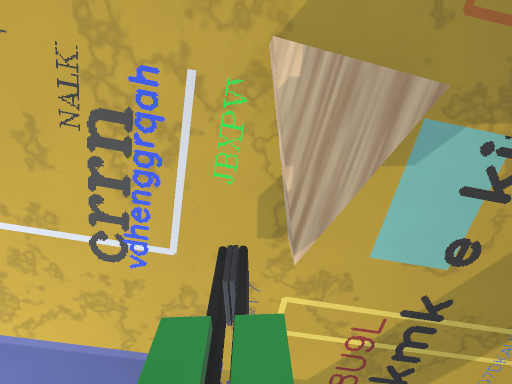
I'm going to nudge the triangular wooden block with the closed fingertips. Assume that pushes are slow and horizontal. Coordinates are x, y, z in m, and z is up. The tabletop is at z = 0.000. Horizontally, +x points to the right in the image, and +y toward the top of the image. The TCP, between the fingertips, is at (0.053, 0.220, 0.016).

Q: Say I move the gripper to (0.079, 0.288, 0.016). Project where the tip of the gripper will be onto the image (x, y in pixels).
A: (302, 107)

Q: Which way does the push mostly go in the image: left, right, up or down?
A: up

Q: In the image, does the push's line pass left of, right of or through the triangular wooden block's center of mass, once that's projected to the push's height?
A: Left of it

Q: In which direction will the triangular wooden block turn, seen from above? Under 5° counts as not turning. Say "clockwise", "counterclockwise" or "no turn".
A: clockwise

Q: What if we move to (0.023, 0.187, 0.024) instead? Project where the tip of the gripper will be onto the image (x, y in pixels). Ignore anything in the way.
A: (170, 337)
